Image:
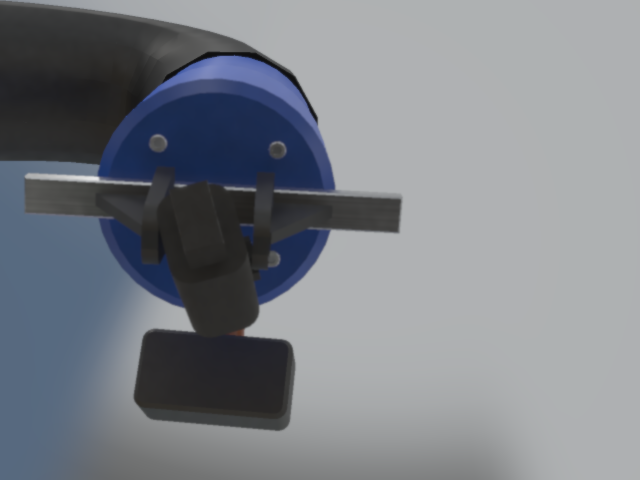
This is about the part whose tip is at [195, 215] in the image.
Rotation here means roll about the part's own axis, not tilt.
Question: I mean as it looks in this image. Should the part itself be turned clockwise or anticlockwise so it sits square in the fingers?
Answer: clockwise
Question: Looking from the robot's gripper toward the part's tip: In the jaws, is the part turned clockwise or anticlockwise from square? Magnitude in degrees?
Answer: clockwise, 17°
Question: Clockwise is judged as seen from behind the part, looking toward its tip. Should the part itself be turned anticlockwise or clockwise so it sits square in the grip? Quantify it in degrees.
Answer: anticlockwise, 17°
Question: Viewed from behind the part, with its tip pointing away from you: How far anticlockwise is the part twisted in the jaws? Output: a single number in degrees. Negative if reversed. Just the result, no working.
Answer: -17
